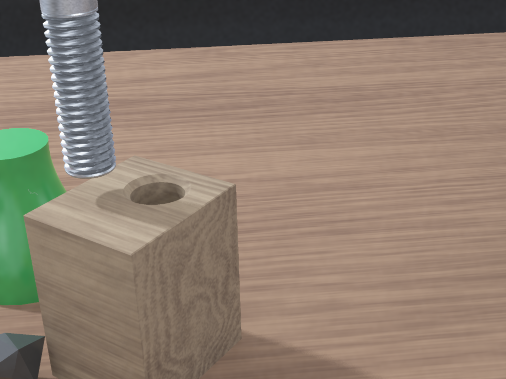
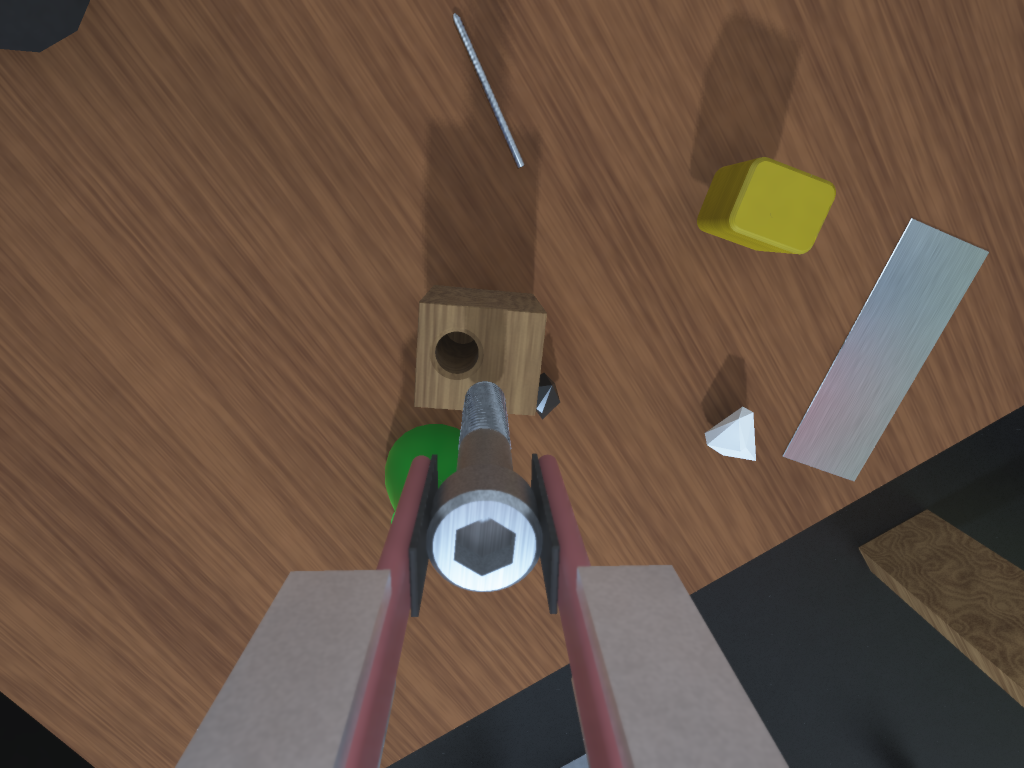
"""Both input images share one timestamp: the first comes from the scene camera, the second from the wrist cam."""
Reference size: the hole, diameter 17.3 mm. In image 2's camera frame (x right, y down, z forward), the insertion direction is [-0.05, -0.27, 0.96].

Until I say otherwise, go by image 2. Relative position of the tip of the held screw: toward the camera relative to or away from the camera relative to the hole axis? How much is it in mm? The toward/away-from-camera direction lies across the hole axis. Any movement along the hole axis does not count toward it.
15 mm away

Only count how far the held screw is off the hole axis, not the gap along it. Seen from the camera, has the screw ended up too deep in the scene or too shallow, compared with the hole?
Too deep

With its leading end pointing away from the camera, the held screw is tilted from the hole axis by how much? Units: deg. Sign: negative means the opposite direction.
0.0
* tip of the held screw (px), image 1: [90, 168]
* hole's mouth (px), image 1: [157, 188]
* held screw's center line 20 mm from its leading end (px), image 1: [82, 107]
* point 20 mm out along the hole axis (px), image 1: [151, 129]
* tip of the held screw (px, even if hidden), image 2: [484, 399]
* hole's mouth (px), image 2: [456, 354]
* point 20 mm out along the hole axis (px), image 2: [453, 367]
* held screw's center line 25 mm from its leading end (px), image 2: [484, 423]
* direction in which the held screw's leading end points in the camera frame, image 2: [-0.05, -0.27, 0.96]
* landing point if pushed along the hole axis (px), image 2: [484, 393]
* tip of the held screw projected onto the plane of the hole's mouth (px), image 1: [94, 192]

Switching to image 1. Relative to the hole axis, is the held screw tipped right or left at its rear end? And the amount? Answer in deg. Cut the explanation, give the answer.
0.0°

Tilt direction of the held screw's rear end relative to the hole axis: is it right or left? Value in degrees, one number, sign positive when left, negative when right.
0.0
